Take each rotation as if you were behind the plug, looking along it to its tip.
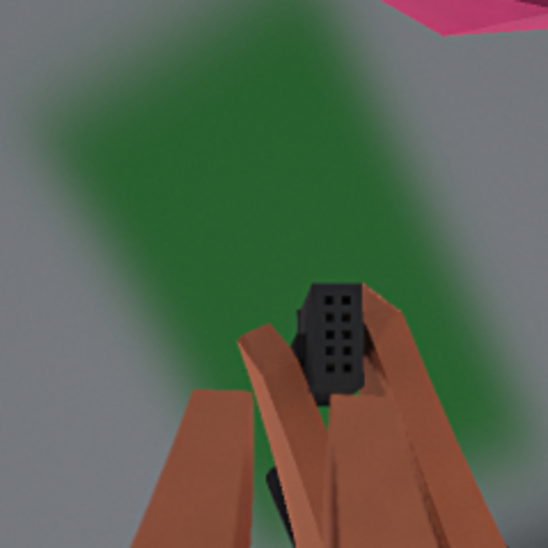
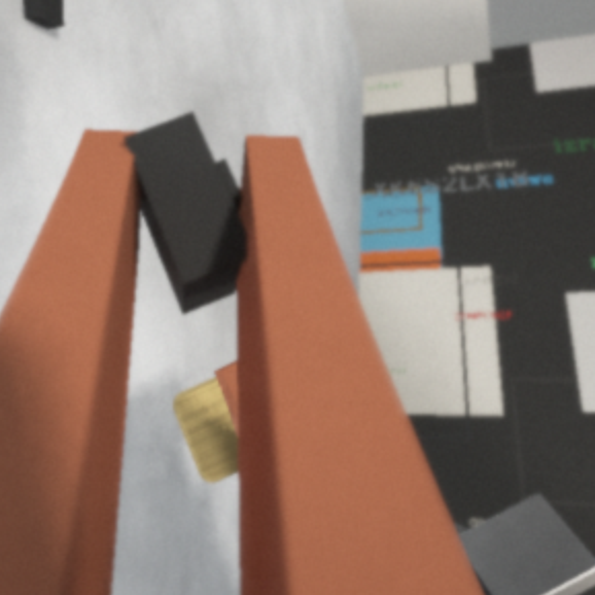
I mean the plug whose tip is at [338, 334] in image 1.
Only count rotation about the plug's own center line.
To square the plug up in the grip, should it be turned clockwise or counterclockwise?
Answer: Clockwise
